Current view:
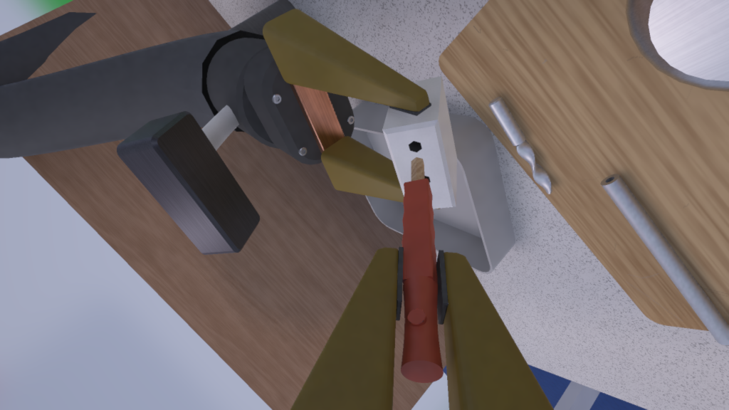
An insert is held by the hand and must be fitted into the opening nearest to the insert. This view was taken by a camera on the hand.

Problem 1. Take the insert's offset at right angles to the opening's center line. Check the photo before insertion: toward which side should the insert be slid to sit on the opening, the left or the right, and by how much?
The left, 1.6 mm
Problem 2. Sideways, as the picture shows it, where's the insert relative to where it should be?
Too far right
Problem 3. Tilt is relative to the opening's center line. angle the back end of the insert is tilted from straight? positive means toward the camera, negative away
+5°
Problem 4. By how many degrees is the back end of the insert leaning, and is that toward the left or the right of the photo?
5°, toward the right.
